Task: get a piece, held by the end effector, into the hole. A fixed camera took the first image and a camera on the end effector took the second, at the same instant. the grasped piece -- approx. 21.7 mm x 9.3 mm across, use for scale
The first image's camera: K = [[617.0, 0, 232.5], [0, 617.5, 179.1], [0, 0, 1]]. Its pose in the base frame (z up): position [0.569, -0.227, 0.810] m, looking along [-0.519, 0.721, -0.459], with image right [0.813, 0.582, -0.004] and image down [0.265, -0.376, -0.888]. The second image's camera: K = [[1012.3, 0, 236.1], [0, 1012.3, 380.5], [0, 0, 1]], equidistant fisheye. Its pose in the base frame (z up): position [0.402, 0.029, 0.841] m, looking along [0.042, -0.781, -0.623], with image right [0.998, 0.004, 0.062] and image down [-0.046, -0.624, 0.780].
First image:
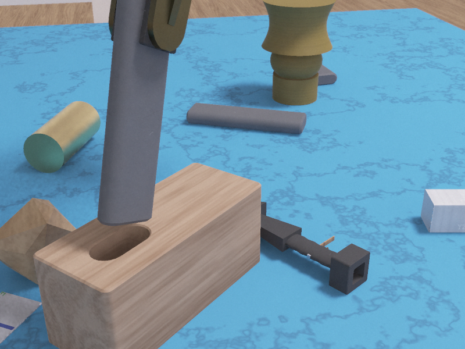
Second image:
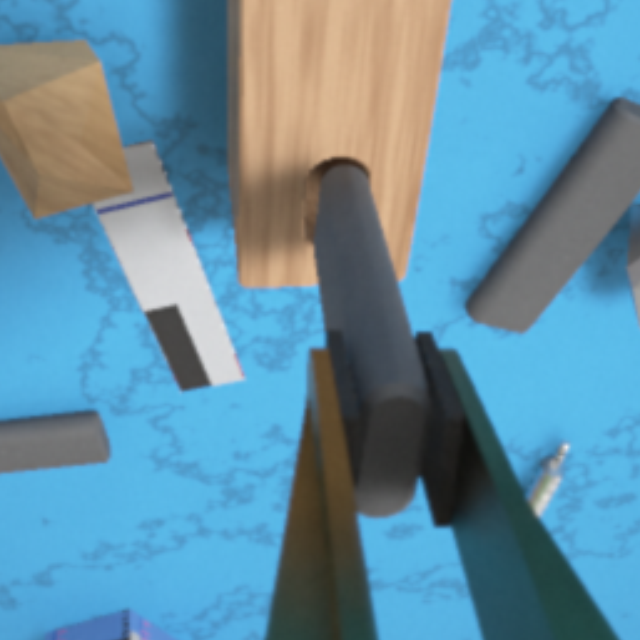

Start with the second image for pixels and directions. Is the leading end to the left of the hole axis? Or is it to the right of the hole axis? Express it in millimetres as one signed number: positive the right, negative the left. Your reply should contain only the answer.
0.5
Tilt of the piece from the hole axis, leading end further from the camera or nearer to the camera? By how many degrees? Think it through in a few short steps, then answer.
Leading end at (340, 215)
50 mm back along its center line: (368, 351)
If it were straight, that would be at (380, 427)
The difference has a component of 63.4 px nearer to the camera
At about 3.92 px/mm, that's 63.4 / 3.92 = 16.2 mm
Its back end leans asin(16.2 / 50) = 19° that way, so its leading end points further from the camera
Final answer: further, 19°
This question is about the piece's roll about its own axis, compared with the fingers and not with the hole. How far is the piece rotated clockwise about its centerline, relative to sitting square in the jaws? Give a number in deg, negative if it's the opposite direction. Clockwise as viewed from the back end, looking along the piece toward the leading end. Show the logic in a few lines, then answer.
Across its leading end, its midline runs from (322, 214) to (358, 217)
Square in the fingers, that would run from (322, 215) to (358, 215)
So it's rolled about 4° clockwise
Final answer: 4
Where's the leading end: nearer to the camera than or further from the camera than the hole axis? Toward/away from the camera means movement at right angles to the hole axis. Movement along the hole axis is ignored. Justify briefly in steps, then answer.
The second image: leading end at (340, 215), hole at (335, 206)
The first image: leading end at (124, 221), hole at (120, 241)
Let g be the gap along the axis, d the offset away from the second image's camera, and s the offset to the right in the second image
s ≈ 0.5 mm
In the second image it looks 2.0 mm out along the axis: 0.67 g + 0.74 d = 2.0
In the first image it looks 6.7 mm out along the axis: 0.84 g - 0.44 d - 0.31 s = 6.7
Solving: g = 6.5 mm, d = -3.2 mm
Final answer: nearer
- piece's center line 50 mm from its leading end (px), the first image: (139, 75)
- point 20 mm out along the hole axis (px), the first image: (114, 190)
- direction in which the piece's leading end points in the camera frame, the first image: [-0.13, 0.98, 0.17]
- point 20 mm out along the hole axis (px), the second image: (349, 278)
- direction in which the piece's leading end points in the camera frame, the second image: [0.01, -0.54, 0.84]
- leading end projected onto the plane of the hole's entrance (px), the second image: (335, 193)
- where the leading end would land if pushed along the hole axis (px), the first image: (126, 236)
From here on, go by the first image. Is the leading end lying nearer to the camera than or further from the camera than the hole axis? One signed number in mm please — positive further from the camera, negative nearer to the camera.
2.4
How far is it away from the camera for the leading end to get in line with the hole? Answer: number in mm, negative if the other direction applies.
-2.4
